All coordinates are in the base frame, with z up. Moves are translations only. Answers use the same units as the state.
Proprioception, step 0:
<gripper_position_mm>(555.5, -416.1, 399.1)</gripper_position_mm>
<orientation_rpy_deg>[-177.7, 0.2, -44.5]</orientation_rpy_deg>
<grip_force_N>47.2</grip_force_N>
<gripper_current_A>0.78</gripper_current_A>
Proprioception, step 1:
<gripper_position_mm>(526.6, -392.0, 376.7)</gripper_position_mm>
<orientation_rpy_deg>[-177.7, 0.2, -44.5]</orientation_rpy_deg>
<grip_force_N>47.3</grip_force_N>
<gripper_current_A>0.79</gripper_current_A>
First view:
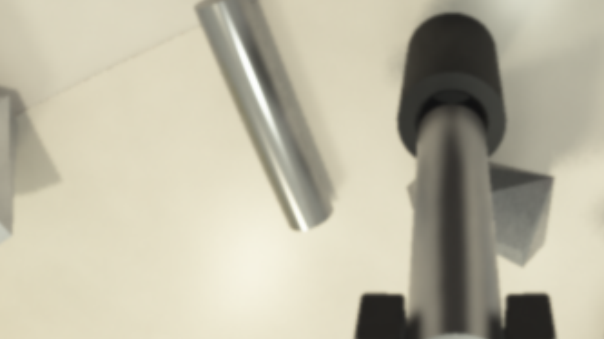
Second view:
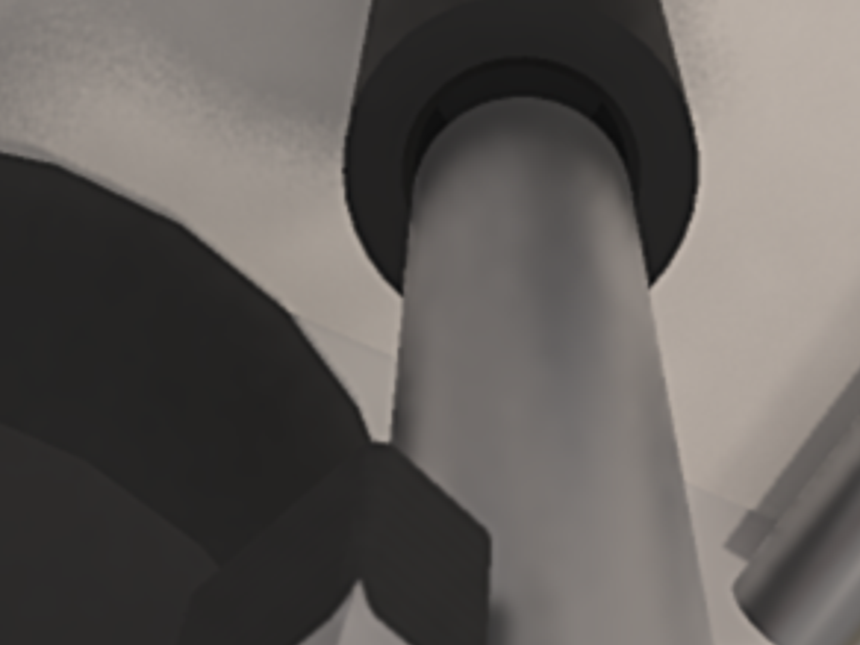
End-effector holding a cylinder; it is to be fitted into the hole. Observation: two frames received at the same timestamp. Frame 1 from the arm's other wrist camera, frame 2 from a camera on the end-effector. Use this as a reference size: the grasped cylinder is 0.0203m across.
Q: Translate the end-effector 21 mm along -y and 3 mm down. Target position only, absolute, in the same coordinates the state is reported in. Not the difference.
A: (526.6, -413.0, 373.7)
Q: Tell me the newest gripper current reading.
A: 0.79 A
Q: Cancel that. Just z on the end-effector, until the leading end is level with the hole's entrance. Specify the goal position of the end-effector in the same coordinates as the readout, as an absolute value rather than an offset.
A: (526.6, -392.0, 368.7)
